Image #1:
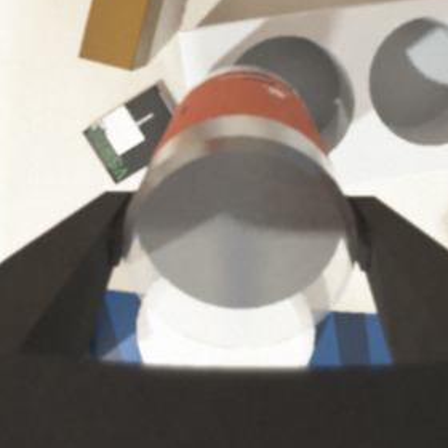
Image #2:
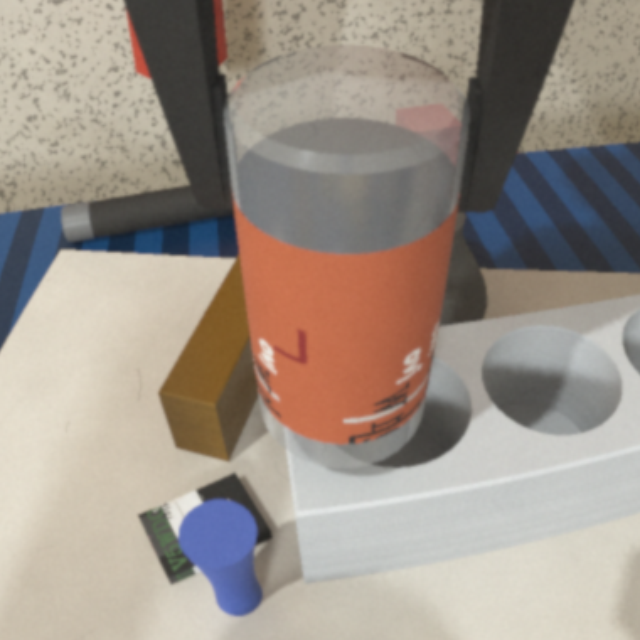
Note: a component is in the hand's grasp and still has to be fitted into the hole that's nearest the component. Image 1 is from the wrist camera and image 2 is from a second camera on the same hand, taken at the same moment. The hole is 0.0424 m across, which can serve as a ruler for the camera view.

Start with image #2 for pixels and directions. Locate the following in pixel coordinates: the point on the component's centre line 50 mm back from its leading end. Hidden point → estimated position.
(344, 258)
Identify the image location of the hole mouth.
(395, 403)
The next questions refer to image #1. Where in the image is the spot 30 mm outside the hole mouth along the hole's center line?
(293, 116)
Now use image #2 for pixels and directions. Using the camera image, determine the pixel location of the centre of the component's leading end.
(342, 401)
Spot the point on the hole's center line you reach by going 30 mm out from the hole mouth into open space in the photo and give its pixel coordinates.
(400, 326)
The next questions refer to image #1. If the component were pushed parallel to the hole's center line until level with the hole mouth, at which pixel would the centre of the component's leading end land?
(242, 126)
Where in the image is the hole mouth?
(288, 102)
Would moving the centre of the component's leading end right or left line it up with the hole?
right
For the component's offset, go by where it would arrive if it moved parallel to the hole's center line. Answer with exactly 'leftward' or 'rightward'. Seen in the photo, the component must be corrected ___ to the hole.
rightward
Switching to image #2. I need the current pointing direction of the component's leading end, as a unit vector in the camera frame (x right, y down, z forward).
[0.01, 0.76, 0.65]
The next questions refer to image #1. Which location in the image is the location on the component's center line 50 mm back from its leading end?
(240, 185)
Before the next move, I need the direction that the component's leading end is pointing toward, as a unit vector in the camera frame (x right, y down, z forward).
[-0.04, -0.24, 0.97]
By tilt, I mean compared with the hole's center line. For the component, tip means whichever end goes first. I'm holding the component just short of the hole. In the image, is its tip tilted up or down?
Up
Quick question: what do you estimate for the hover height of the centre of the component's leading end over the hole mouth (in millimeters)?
11 mm
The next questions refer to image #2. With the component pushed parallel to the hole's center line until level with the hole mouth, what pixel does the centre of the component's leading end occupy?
(342, 427)
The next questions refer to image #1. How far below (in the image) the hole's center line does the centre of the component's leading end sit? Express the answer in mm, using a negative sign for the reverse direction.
8
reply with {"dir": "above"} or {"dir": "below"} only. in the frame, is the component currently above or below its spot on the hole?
{"dir": "below"}
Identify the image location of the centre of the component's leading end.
(241, 132)
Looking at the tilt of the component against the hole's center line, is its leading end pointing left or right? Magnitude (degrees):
left, 1°
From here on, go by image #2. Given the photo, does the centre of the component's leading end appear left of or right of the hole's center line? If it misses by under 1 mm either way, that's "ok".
left
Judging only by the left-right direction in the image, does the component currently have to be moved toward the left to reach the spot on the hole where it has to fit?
No
